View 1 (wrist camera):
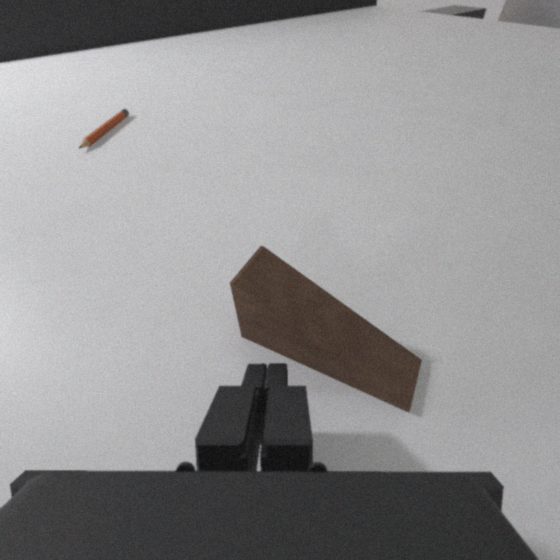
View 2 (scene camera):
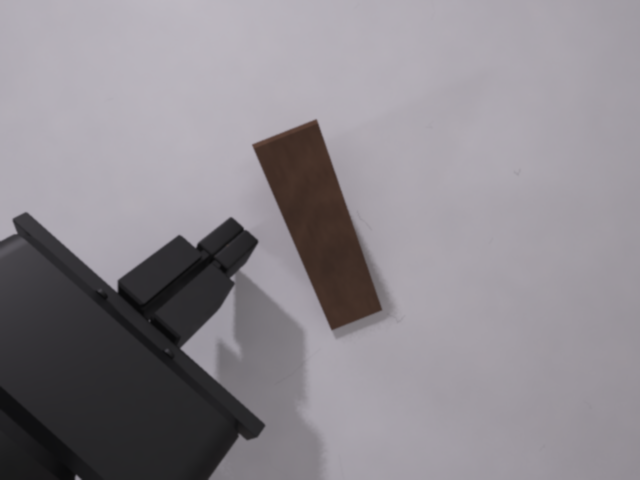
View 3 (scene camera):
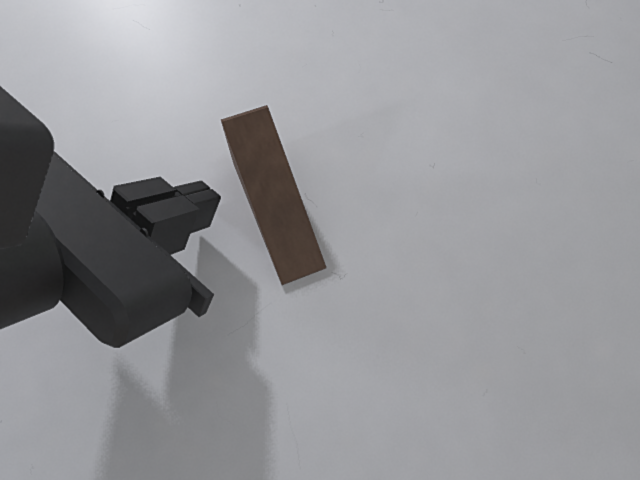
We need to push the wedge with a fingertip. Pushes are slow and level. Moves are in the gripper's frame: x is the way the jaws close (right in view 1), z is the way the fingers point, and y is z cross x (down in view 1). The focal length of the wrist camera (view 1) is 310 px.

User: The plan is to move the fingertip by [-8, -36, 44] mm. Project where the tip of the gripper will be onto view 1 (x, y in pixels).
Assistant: [258, 295]

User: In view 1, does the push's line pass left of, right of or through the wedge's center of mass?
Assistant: Left of it

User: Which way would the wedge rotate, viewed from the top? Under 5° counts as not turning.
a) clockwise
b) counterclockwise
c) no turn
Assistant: a
